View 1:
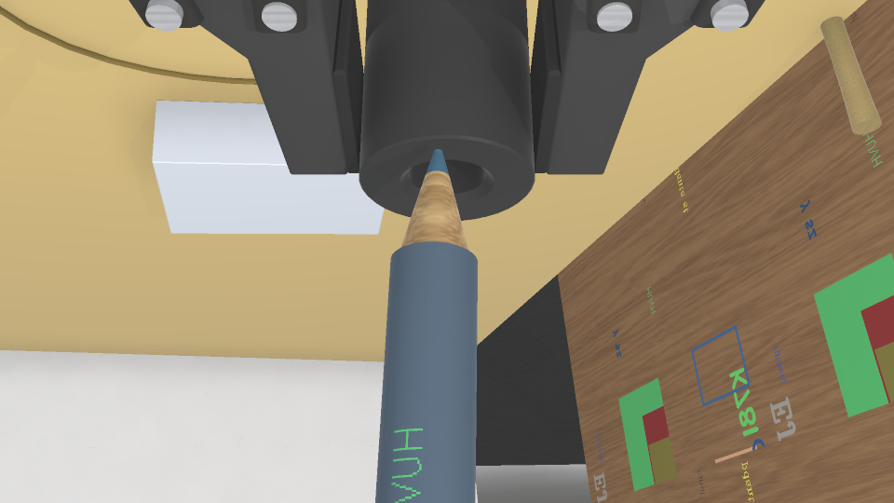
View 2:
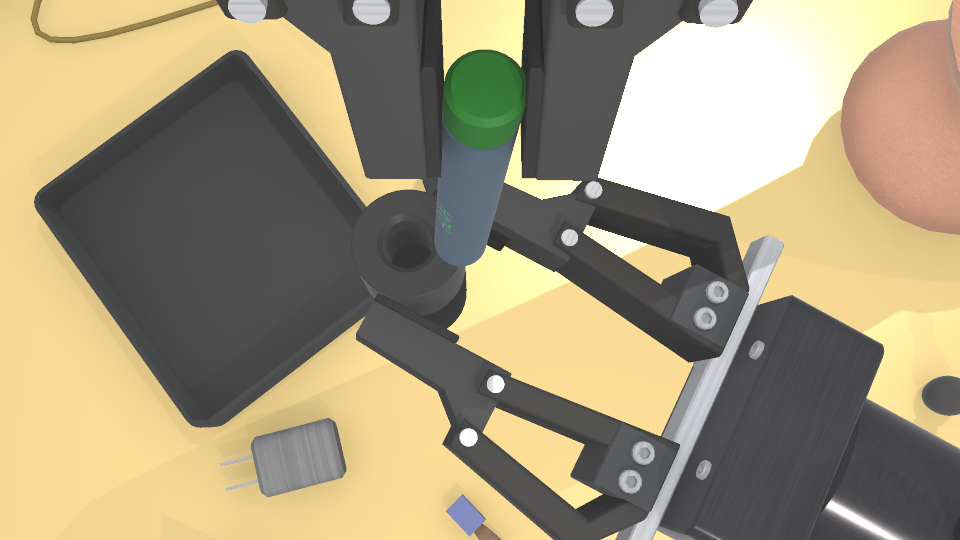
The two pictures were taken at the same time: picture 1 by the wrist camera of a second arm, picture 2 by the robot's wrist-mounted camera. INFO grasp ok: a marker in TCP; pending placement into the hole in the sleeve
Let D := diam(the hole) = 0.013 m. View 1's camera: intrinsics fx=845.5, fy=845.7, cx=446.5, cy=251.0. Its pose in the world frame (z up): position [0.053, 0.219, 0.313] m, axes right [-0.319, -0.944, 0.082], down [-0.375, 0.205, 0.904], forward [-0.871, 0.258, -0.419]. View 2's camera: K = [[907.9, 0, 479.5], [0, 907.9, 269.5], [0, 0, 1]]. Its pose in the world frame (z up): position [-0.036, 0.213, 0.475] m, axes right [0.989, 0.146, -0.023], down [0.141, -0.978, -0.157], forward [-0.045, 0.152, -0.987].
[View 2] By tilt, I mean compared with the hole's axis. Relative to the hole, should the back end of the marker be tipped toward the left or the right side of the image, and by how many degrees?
Toward the left side, 4 degrees
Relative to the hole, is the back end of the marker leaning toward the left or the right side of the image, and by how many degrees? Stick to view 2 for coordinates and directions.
Toward the right side, 4 degrees
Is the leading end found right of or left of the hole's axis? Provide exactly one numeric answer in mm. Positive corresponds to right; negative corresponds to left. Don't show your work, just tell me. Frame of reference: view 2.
13.0
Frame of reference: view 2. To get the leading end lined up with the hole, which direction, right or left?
left
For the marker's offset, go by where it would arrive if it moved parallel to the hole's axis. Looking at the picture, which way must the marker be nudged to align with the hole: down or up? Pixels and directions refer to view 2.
Up
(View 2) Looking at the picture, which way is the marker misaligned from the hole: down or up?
Down
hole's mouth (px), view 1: (447, 183)
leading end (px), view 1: (438, 151)
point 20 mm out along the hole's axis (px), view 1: (447, 295)
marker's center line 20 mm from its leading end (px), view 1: (433, 270)
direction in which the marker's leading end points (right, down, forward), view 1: [0.03, -0.89, 0.46]
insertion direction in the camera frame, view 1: [0.00, -0.91, 0.41]
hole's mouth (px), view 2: (407, 242)
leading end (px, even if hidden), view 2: (457, 260)
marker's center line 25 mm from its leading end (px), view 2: (461, 233)
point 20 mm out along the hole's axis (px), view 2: (400, 220)
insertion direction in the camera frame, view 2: [0.00, 0.23, 0.97]
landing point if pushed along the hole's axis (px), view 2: (457, 262)
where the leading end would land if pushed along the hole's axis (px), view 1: (438, 139)
